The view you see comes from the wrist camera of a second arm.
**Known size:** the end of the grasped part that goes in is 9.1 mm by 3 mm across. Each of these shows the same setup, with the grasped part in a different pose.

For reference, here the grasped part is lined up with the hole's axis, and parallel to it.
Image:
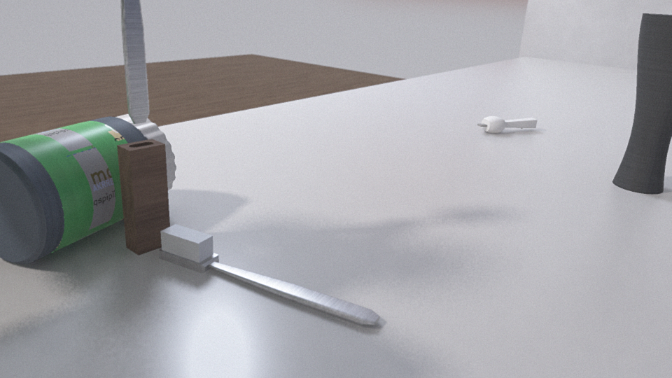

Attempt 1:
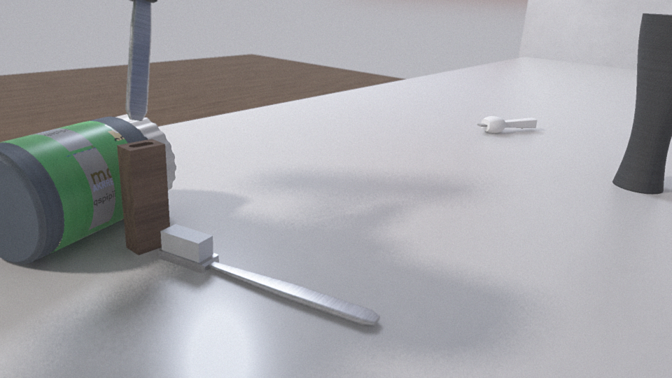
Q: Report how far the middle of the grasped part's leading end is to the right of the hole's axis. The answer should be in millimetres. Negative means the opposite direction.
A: -1
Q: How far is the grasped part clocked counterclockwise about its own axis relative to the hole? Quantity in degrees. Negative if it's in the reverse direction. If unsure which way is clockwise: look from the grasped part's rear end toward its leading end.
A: -4.1
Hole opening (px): (141, 144)
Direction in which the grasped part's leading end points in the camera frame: [-0.05, 1.00, -0.01]
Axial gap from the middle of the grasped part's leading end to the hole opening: 11 mm
